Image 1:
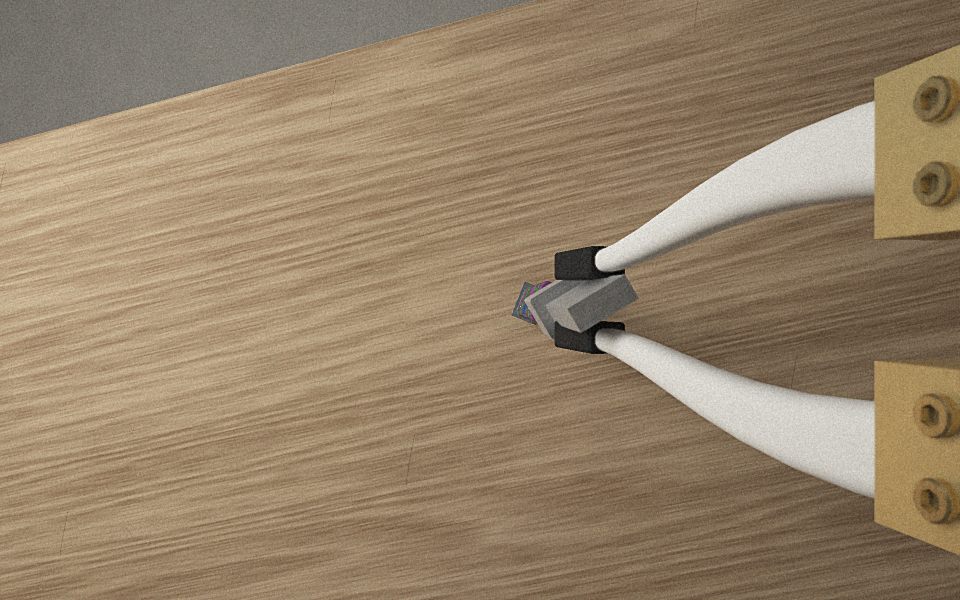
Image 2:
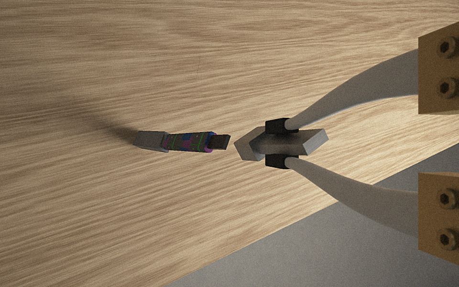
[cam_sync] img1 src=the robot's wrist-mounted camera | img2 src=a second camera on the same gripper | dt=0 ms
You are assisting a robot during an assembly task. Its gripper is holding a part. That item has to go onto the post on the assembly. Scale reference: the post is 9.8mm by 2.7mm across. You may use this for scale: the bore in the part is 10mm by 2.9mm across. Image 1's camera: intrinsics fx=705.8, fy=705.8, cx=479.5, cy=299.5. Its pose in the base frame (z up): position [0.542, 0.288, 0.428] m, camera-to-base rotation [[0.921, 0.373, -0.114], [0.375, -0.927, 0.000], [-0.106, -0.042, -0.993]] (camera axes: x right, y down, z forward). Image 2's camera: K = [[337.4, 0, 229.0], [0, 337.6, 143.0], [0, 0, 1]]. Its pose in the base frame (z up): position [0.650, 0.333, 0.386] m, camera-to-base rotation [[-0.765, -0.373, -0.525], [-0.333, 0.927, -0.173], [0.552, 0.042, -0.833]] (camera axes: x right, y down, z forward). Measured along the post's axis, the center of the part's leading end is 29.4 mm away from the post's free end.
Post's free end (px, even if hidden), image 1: (552, 302)
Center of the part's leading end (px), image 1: (563, 300)
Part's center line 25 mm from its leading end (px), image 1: (578, 301)
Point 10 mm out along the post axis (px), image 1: (555, 302)
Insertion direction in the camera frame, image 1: [0.01, 0.00, 1.00]
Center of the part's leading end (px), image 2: (250, 143)
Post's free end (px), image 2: (226, 142)
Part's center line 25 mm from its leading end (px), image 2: (275, 142)
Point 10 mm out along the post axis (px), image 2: (234, 142)
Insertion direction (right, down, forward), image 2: [-0.47, 0.00, 0.88]
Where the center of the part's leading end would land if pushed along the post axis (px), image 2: (226, 143)
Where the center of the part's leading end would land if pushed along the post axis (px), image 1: (553, 300)

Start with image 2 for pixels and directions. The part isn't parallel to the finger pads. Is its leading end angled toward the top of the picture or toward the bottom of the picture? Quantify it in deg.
1° down

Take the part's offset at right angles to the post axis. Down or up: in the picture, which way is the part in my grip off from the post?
down

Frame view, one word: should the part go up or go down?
up

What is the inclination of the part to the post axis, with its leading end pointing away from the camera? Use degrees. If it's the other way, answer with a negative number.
2

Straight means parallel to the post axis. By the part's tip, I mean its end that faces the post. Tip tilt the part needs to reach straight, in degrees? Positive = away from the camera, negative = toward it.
-2°

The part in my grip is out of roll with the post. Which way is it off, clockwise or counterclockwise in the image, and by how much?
Clockwise, by 37°.

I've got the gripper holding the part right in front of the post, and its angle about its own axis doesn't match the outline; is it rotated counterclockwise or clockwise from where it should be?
It's rotated 37° clockwise from where it should be.

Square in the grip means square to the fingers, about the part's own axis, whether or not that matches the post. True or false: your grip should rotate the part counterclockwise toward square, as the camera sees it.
False

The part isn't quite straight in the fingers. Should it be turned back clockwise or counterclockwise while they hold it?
It should be turned back clockwise, 31 degrees.
